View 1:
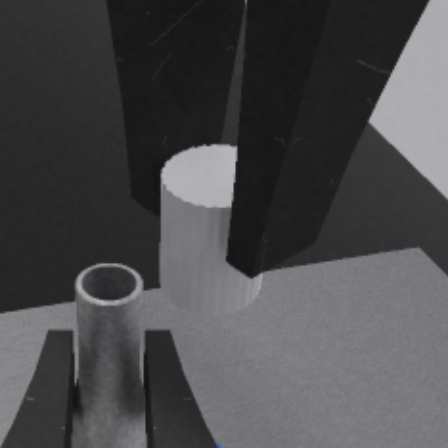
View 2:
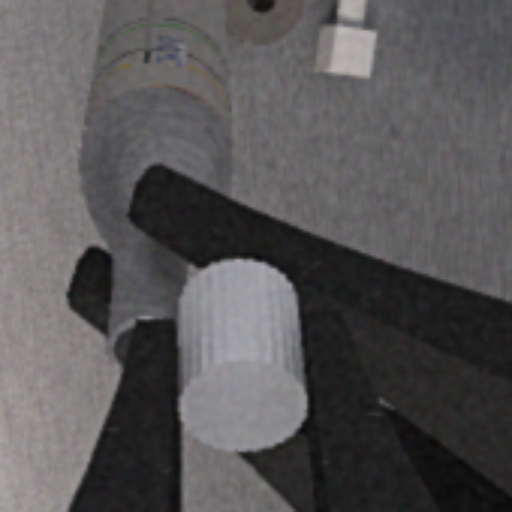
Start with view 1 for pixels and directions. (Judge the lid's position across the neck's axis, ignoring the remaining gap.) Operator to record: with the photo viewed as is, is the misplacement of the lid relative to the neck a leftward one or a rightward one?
Rightward
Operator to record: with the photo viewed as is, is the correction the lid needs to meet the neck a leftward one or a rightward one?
Leftward
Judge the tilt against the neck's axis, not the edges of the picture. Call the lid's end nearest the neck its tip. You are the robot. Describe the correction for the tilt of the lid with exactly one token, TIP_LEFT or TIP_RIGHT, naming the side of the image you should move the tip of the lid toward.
TIP_LEFT
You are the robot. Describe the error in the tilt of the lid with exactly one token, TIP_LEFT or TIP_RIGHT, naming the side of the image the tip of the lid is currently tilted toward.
TIP_RIGHT
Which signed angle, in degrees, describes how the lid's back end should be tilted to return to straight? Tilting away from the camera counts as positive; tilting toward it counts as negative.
+2°
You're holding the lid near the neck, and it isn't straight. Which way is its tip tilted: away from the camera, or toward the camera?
away
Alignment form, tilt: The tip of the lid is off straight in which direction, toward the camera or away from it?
The tip is off straight by 2° away from the camera.
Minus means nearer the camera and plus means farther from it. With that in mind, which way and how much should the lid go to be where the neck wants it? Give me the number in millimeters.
+3 mm
